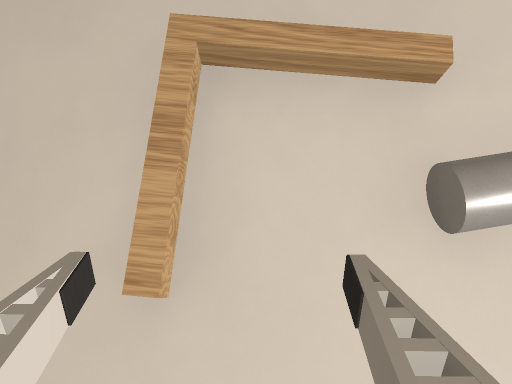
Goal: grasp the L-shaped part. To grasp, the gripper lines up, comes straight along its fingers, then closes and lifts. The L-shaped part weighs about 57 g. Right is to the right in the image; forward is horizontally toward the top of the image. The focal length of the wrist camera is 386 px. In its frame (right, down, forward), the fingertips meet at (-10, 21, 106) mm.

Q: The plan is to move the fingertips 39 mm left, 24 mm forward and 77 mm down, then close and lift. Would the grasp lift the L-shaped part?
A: Yes.

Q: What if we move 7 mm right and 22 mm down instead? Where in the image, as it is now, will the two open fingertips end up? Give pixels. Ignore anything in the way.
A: (142, 272) and (351, 274)

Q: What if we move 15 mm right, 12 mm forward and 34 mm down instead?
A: (175, 240) and (362, 242)

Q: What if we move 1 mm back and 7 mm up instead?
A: (81, 270) and (350, 273)
